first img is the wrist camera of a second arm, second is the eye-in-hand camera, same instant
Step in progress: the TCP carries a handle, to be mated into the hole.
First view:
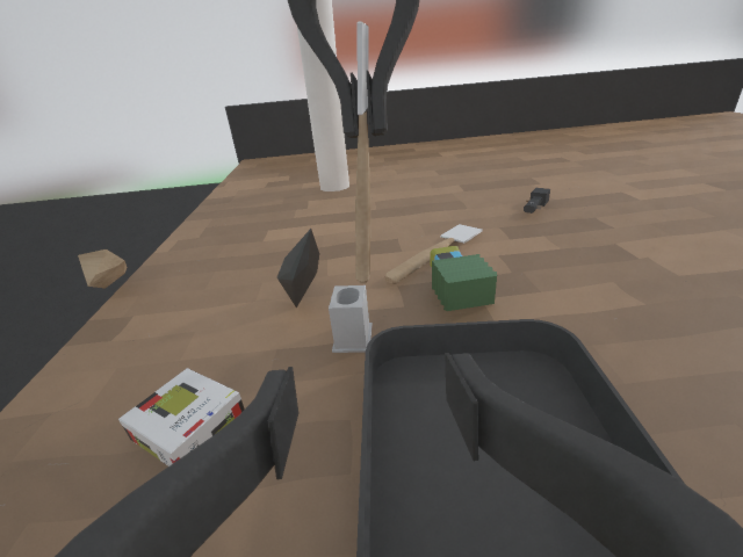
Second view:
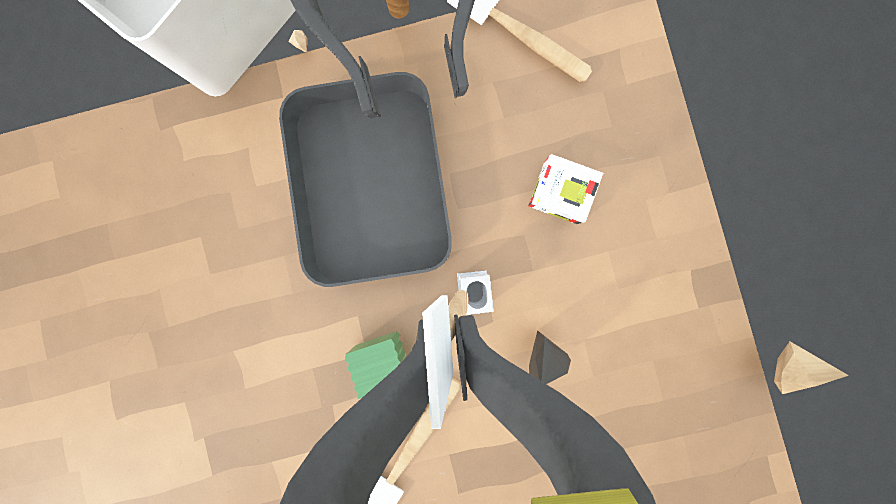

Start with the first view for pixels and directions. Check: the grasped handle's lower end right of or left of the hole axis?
Right
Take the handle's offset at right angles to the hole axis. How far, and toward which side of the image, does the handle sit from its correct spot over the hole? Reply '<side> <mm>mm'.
right 12.0mm
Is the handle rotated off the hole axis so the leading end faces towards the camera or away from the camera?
Away
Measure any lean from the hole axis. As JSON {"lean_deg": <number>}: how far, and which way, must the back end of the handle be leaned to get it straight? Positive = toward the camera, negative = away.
{"lean_deg": -2}
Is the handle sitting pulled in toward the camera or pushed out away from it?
Pulled in toward the camera, 1.6 mm.
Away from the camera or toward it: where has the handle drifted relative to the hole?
Toward it
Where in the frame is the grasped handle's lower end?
[363, 280]
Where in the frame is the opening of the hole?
[347, 295]
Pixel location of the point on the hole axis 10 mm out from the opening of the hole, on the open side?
[346, 283]
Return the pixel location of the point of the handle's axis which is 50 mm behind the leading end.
[363, 212]
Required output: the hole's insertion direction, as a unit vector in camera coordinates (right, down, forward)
[0.08, 0.87, 0.49]
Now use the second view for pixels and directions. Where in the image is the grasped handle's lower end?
[462, 299]
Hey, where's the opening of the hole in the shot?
[477, 295]
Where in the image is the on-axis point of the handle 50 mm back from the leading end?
[457, 309]
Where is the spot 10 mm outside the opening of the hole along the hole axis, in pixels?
[478, 296]
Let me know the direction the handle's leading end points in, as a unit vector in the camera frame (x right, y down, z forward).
[0.10, 0.03, 0.99]
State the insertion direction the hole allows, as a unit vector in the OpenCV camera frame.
[0.01, 0.02, 1.00]
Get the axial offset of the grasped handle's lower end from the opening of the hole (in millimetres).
11.9 mm
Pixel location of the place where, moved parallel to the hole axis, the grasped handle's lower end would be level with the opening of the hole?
[461, 297]
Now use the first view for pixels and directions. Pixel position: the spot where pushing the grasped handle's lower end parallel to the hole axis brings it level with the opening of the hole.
[364, 295]
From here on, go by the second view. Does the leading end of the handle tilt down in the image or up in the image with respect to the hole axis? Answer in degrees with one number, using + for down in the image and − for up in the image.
1
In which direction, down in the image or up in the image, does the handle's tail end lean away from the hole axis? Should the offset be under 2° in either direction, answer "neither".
neither
